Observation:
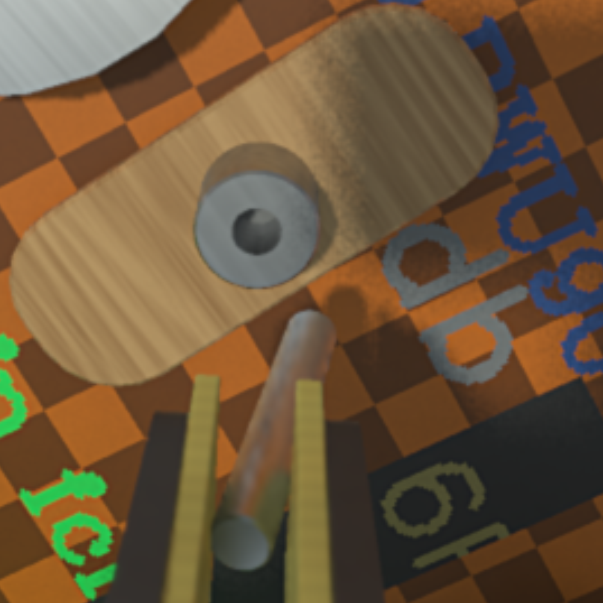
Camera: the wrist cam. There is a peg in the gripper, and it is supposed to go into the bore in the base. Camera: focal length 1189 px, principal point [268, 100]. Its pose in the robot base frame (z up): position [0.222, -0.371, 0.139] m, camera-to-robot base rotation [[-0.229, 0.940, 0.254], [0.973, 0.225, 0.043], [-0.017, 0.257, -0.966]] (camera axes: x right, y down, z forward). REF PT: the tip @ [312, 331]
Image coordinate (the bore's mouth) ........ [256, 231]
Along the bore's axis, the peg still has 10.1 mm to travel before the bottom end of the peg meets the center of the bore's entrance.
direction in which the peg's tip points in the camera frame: [0.20, -0.31, 0.93]
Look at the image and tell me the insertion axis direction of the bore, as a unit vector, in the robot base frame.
[0.00, 0.00, -1.00]
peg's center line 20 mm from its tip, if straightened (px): [316, 431]
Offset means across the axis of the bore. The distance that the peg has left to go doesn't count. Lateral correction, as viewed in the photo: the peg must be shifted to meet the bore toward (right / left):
Left
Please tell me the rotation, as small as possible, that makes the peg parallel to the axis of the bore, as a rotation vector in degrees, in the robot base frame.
[-10, -6, 0]
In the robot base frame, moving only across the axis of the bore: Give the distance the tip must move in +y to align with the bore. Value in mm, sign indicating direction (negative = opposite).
-8
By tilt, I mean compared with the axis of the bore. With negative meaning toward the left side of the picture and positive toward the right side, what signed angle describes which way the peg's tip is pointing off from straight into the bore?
+11°
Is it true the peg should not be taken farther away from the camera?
Yes
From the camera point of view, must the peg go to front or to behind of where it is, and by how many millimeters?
To front, 7 mm
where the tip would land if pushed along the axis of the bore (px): [310, 292]
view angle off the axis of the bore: 21°
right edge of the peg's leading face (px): [337, 334]
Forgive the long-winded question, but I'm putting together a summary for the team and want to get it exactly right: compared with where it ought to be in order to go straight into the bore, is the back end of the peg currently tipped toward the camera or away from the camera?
Away
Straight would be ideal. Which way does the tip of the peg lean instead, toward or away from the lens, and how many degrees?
Toward the lens, 4°
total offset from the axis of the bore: 10 mm
